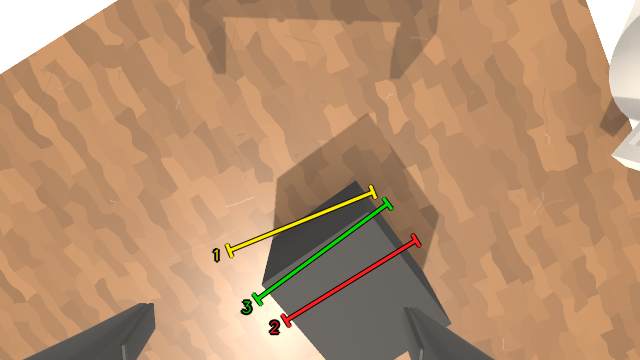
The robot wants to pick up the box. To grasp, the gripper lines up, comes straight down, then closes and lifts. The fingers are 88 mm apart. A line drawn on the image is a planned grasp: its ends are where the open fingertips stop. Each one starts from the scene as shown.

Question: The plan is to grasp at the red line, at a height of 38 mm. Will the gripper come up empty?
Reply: No

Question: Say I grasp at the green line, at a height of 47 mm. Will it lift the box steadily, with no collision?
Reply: Yes
